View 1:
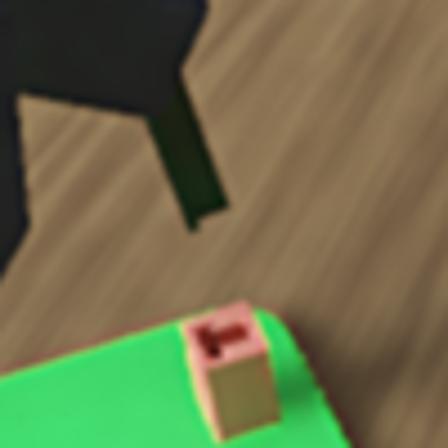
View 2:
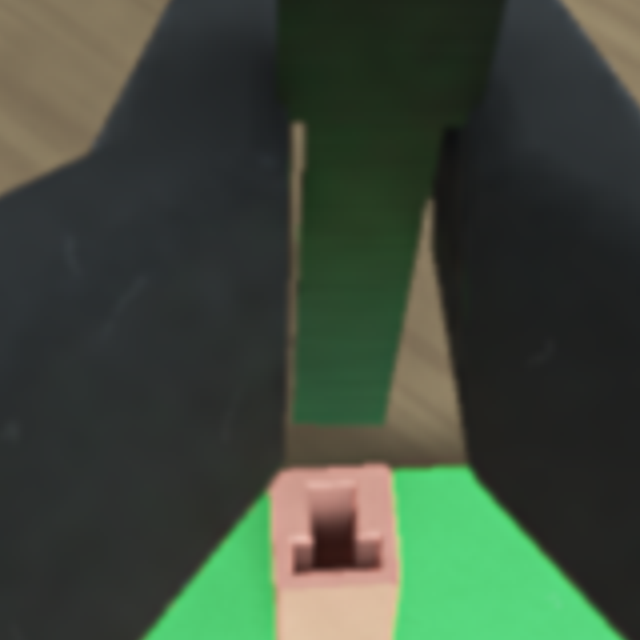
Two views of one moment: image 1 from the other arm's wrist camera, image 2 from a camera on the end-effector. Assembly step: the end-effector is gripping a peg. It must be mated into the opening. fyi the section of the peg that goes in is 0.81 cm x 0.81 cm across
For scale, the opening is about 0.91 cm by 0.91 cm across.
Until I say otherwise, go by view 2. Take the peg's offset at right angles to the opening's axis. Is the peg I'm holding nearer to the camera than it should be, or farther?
It's farther than it should be.
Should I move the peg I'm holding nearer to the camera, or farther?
I should move it nearer.
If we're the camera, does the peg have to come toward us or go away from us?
toward us
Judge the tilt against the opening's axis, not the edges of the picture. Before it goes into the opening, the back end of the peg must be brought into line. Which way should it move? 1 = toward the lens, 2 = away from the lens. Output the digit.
2
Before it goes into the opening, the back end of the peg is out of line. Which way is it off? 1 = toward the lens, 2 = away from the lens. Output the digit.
1
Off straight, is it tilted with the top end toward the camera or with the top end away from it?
Top toward
